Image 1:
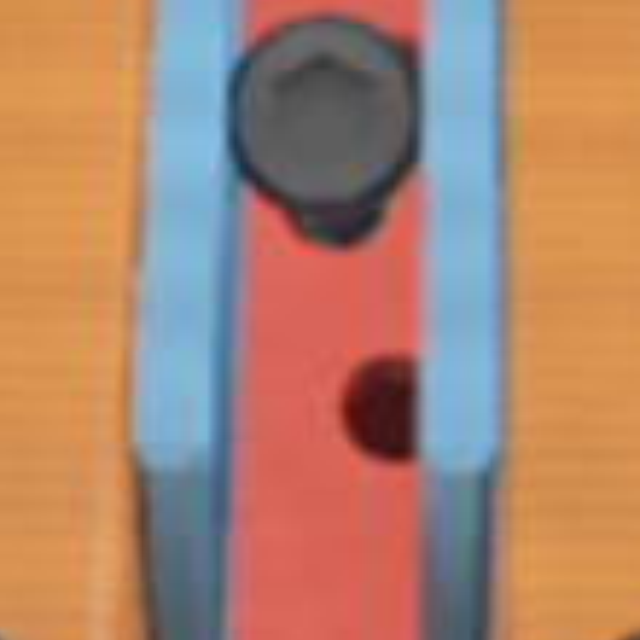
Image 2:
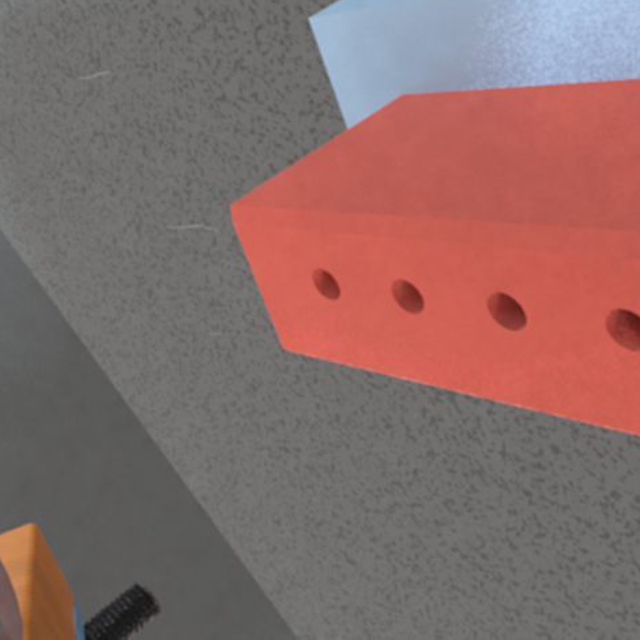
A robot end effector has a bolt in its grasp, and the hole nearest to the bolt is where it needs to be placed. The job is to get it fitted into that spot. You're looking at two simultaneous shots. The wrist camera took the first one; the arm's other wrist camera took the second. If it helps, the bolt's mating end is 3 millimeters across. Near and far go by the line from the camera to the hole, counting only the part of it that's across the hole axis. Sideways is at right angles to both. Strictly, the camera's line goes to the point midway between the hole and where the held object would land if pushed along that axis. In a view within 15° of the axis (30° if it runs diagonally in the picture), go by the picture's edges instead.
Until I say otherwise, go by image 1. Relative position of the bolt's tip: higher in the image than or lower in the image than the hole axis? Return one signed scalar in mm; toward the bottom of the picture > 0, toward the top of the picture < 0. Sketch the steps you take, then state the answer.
Tip at (334, 199), hole at (394, 408)
Gap along the axis ≈ 40.7 mm
Pushed straight in, it lands at (342, 353)
Its miss has a component of 54.9 px toward the top of the picture
Scale that way ≈ 28.47 px/mm
Offset = 54.9 / 28.47 = 1.9 mm
Final answer: -1.9
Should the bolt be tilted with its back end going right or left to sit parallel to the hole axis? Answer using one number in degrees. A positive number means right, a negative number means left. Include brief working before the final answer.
Tip at (334, 199)
10 mm back along its center line: (329, 151)
If it were straight, that would be at (332, 144)
The difference has a component of 3.3 px left
At about 41.11 px/mm, that's 3.3 / 41.11 = 0.1 mm
Its back end leans asin(0.1 / 10) = 1° that way, so its tip points right
Final answer: 1
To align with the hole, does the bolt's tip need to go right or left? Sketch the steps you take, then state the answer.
Tip at (334, 199), hole at (394, 408)
Gap along the axis ≈ 40.7 mm
Pushed straight in, it lands at (342, 353)
Its miss has a component of 52.7 px left
Scale that way ≈ 28.53 px/mm
Offset = 52.7 / 28.53 = 1.8 mm
Final answer: right
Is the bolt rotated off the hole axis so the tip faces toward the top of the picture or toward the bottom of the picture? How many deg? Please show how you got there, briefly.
Tip at (334, 199)
10 mm back along its center line: (329, 151)
If it were straight, that would be at (332, 144)
The difference has a component of 6.6 px toward the bottom of the picture
At about 40.69 px/mm, that's 6.6 / 40.69 = 0.2 mm
Its back end leans asin(0.2 / 10) = 1° that way, so its tip points toward the top of the picture
Final answer: up, 1°
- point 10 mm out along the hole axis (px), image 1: (396, 381)
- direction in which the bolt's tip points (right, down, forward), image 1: [0.01, 0.15, 0.99]
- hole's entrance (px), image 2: (506, 311)
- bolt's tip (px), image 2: (148, 596)
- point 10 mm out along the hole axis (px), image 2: (429, 371)
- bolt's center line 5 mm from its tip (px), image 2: (98, 637)
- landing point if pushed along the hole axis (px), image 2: (494, 326)
